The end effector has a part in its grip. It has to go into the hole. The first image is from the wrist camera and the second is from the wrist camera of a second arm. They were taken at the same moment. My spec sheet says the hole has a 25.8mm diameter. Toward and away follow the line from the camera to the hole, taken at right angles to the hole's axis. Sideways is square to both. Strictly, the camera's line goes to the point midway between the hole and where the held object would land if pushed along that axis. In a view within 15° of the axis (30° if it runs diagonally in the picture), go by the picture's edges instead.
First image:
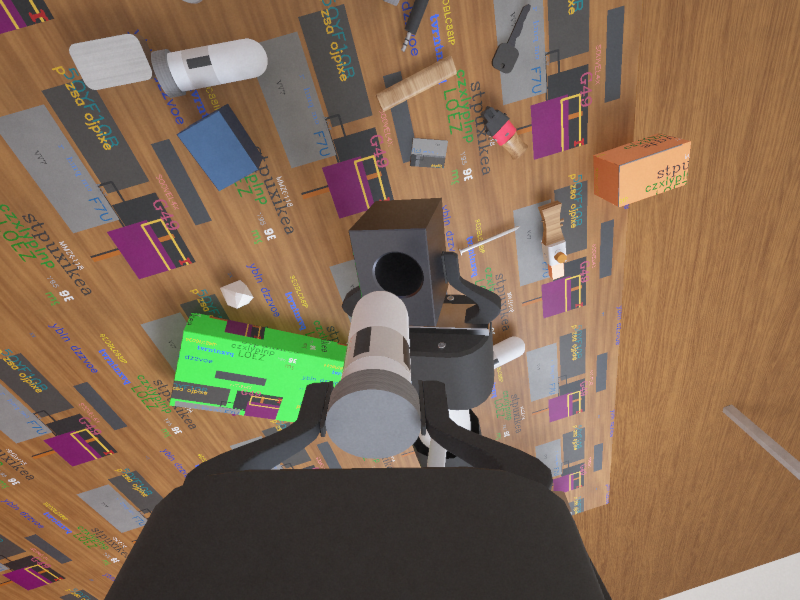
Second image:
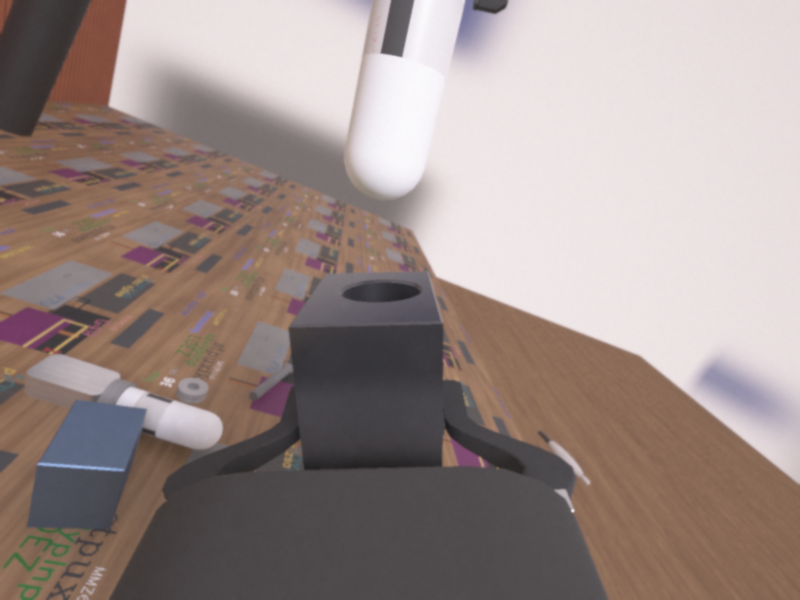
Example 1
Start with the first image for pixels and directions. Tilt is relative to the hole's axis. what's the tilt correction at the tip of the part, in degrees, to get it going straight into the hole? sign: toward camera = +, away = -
+8°
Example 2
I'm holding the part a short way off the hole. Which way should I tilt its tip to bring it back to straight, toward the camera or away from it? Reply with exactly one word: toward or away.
toward
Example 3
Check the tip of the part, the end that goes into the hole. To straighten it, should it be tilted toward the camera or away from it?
Toward the camera
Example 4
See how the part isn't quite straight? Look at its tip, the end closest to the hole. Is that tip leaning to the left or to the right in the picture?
Left
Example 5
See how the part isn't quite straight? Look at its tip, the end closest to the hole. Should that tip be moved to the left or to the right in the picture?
Right
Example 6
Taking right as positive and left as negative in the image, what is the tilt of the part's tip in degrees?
-12°
